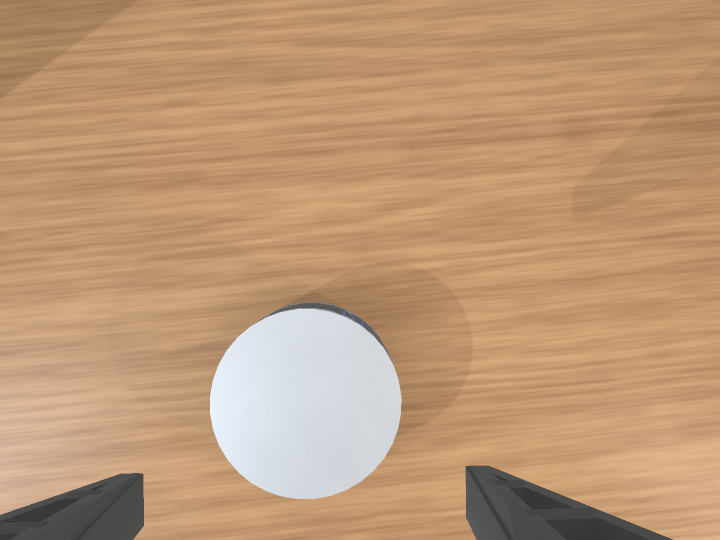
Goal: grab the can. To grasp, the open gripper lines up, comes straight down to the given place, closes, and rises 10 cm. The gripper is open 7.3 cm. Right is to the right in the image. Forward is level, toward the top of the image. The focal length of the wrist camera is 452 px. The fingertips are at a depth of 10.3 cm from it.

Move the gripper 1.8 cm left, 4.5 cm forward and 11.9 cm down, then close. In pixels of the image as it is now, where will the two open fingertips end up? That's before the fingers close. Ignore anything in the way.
[216, 280] and [367, 279]

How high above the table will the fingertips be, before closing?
1.4 cm

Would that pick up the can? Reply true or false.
false

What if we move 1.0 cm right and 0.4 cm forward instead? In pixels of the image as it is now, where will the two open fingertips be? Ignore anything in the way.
[187, 480] and [507, 473]

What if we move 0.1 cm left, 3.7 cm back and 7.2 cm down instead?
[227, 496] and [415, 492]

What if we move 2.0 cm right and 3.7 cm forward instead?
[230, 335] and [550, 331]

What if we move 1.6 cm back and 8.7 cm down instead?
[237, 428] and [411, 425]
